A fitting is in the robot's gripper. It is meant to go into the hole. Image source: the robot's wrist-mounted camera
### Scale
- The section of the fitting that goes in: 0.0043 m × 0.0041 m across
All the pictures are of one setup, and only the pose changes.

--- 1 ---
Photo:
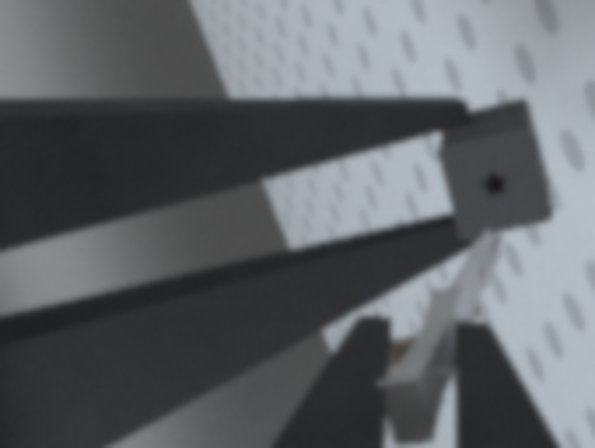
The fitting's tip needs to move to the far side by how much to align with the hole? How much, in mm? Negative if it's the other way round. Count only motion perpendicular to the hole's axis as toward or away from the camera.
-1.3
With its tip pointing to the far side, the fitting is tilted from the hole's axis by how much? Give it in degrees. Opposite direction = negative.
-2

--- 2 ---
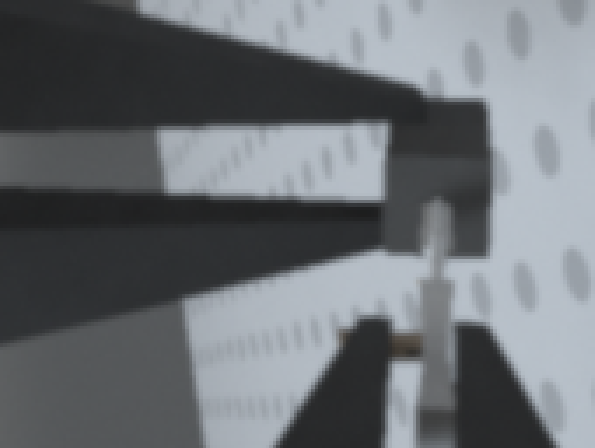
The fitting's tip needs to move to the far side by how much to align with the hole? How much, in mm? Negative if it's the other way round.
0.0
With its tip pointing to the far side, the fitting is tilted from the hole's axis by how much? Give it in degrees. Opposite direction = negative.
0

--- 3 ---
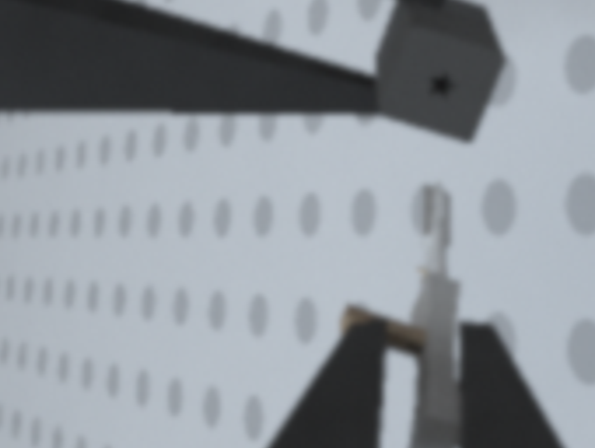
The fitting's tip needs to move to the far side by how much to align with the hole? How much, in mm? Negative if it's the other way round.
-9.2
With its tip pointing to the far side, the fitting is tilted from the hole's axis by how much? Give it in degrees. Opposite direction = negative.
-2

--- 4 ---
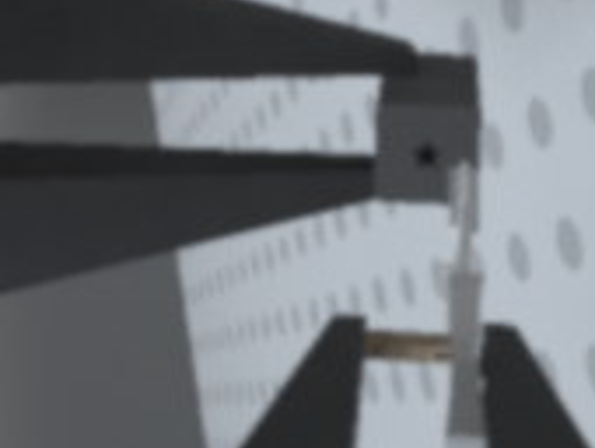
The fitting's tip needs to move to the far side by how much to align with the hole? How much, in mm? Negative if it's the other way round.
0.7
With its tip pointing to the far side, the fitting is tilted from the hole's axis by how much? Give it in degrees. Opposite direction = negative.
-10

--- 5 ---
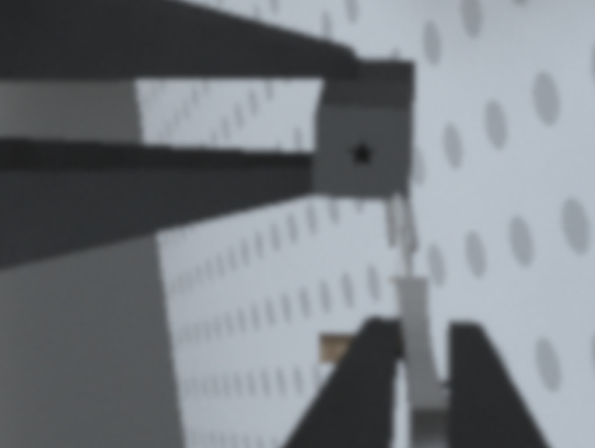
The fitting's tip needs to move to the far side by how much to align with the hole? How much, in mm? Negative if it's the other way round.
0.8

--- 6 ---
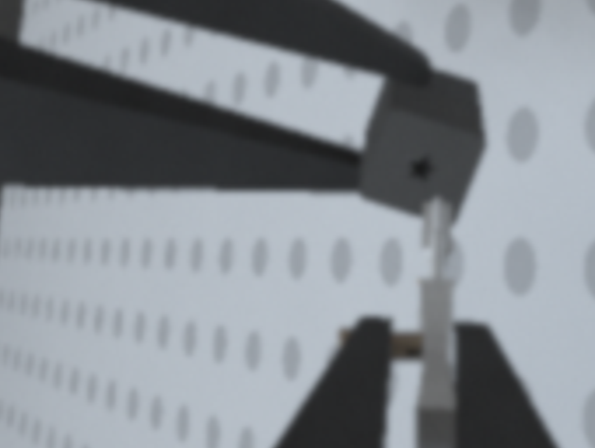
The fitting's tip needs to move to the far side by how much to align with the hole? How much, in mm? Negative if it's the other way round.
-1.5
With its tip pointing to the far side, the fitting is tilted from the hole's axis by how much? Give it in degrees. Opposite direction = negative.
1

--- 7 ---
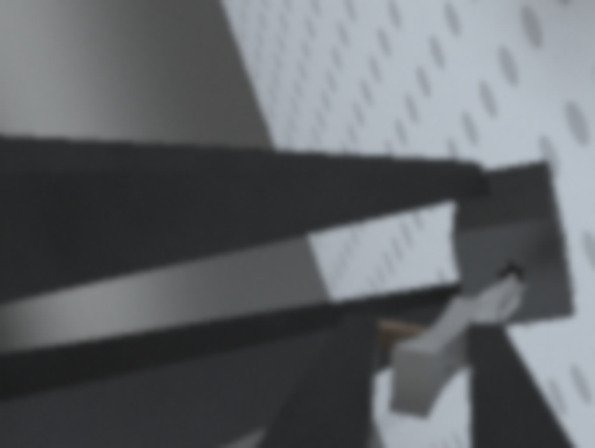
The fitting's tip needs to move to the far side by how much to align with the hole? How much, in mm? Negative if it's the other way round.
0.0
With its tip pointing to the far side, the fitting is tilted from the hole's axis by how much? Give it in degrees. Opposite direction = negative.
16
